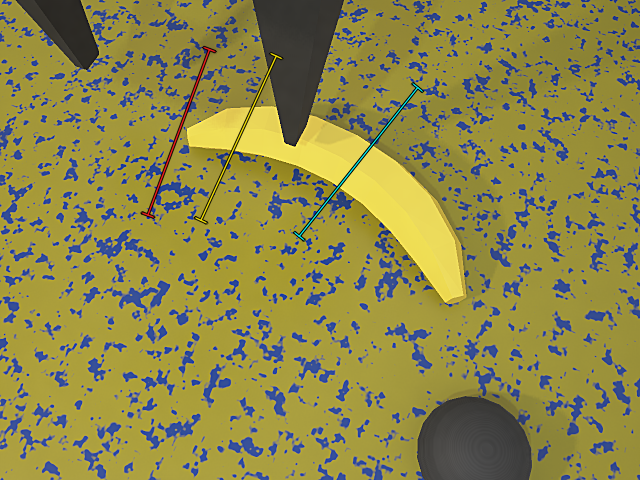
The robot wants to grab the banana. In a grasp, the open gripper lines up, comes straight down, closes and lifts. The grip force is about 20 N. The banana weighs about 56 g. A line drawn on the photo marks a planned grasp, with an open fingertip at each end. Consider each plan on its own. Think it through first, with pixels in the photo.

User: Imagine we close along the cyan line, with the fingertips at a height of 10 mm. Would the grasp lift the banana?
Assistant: Open fingertips: [299, 236] and [417, 87]
Way in: clear.
The fingers overlap it by 14 mm from their tips.
Width at the pads: 27 mm
Once gripped, the pads press on it head-on.
Weight: about 56 g
Center of mass: [340, 172], 7 mm horizontally from the middle of where it's gripped
The pads can hold that.
Answer: Yes

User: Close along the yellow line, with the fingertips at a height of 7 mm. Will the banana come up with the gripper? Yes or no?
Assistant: Open fingertips: [200, 220] and [276, 56]
Way in: clear.
The fingers overlap it by 14 mm from their tips.
Width at the pads: 25 mm
Once gripped, the pads press on it about 10° from head-on.
Weight: about 56 g
Center of mass: [340, 172], 55 mm horizontally from the middle of where it's gripped
The pads can hold that.
Answer: Yes
